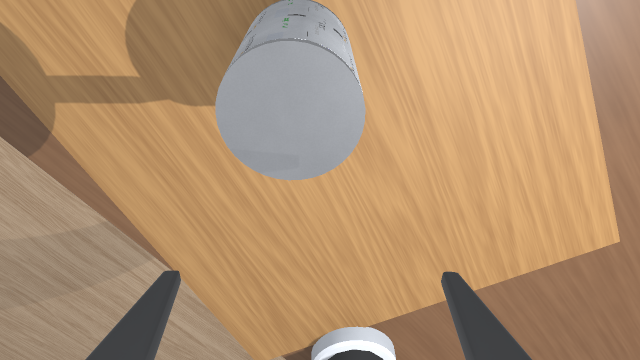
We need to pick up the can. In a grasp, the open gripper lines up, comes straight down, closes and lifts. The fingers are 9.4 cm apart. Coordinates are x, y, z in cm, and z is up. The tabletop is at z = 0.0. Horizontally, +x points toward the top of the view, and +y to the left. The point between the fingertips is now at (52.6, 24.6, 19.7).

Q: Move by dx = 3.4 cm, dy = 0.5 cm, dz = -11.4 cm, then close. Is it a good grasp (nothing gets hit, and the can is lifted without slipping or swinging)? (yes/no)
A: yes

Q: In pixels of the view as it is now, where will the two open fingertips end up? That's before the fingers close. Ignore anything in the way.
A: (214, 79) and (389, 81)
